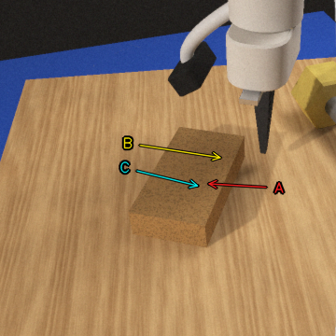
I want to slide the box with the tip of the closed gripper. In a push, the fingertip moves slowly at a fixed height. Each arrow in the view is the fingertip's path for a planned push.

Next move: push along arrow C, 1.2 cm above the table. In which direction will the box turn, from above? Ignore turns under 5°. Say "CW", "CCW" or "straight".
straight
